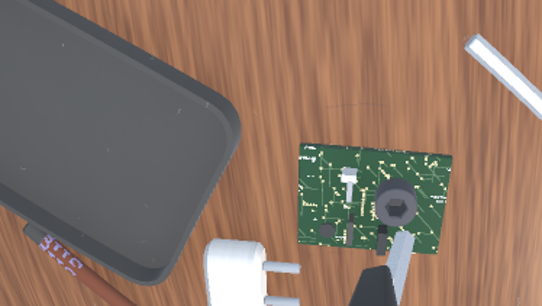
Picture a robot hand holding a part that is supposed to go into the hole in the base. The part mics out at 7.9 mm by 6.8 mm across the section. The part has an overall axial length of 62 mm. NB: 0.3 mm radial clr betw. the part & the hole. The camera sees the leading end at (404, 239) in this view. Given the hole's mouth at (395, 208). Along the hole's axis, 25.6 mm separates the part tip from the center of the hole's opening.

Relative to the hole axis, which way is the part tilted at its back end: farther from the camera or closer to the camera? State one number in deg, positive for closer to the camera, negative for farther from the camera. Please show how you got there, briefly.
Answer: Leading end at (404, 239)
20 mm back along its center line: (396, 266)
If it were straight, that would be at (405, 272)
The difference has a component of 5.8 px closer to the camera
At about 2.62 px/mm, that's 5.8 / 2.62 = 2.2 mm
Its back end leans asin(2.2 / 20) = 6° that way, so its leading end points farther from the camera
So: 6

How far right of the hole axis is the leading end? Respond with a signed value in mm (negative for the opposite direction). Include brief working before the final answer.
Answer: Leading end at (404, 239), hole at (395, 208)
Gap along the axis ≈ 25.6 mm
Pushed straight in, it lands at (402, 205)
Its miss has a component of 6.5 px right
Scale that way ≈ 2.57 px/mm
Offset = 6.5 / 2.57 = 2.5 mm
So: 2.5

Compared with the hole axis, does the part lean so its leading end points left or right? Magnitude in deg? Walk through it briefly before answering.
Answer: Leading end at (404, 239)
20 mm back along its center line: (396, 266)
If it were straight, that would be at (405, 272)
The difference has a component of 8.8 px left
At about 3.17 px/mm, that's 8.8 / 3.17 = 2.8 mm
Its back end leans asin(2.8 / 20) = 8° that way, so its leading end points right
So: right, 8 deg

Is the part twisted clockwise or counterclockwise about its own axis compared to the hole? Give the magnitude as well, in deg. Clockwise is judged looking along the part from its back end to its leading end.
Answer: counterclockwise, 19 deg

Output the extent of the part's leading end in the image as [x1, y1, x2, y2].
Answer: [395, 231, 413, 247]
